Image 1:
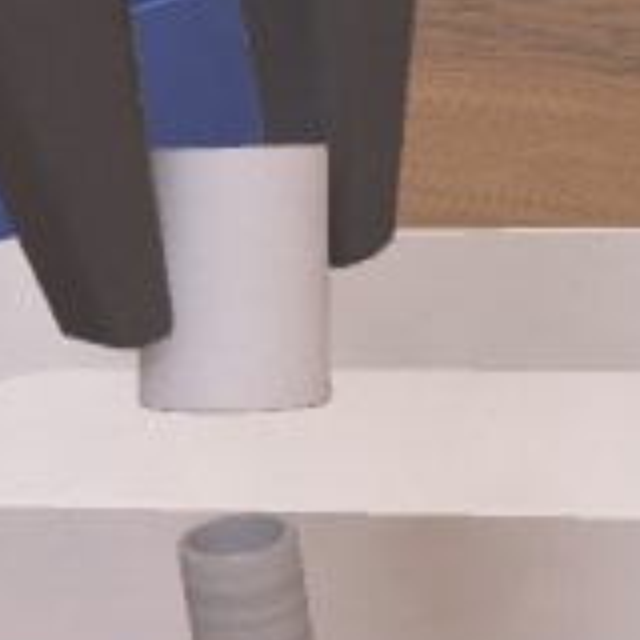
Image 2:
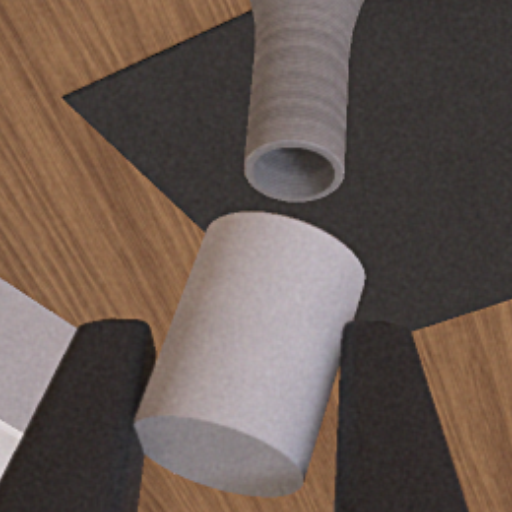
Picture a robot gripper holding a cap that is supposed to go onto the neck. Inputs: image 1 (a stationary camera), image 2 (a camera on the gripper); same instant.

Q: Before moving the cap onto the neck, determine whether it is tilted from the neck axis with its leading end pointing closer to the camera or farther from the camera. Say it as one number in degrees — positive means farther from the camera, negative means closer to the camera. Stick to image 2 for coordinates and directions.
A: -6

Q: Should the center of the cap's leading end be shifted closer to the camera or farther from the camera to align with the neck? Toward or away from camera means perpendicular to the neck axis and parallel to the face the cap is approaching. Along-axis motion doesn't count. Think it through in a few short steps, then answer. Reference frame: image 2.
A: Image 2: leading end at (285, 256), neck at (293, 173)
Image 1: leading end at (234, 403), neck at (235, 535)
Let g be the gap along the axis, d the offset away from image 2's camera, and s the offset to the right in image 2
s ≈ -0.2 mm
In image 2 it looks 8.2 mm out along the axis: 0.79 g + 0.61 d = 8.2
In image 1 it looks 1.7 mm across the axis (right is positive): -0.53 d - 0.85 s = 1.7
Solving: g = 12.6 mm, d = -2.9 mm
So: farther

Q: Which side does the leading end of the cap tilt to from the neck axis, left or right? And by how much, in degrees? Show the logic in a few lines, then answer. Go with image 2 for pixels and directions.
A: Leading end at (285, 256)
20 mm back along its center line: (221, 443)
If it were straight, that would be at (272, 441)
The difference has a component of 51.1 px left
At about 11.24 px/mm, that's 51.1 / 11.24 = 4.5 mm
Its tail end leans asin(4.5 / 20) = 13° that way, so its leading end points right
So: 13° right
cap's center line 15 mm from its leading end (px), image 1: (230, 225)
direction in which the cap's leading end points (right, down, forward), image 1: [0.03, 0.99, 0.10]
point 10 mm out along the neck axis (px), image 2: (288, 252)
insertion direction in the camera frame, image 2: [0.00, -0.78, 0.62]
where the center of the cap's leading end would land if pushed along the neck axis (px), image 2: (292, 156)
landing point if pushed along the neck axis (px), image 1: (256, 541)

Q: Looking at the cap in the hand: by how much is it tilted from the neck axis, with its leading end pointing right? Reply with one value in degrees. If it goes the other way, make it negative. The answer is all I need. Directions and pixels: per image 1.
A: -8

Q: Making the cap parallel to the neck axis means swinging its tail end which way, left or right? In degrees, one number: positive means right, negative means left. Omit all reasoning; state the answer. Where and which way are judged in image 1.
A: -8

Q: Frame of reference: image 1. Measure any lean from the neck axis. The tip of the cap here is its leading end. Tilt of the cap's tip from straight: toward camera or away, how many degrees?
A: Toward, 12°

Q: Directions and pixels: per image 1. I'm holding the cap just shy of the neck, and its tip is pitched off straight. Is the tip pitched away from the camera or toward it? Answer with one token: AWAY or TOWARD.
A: TOWARD
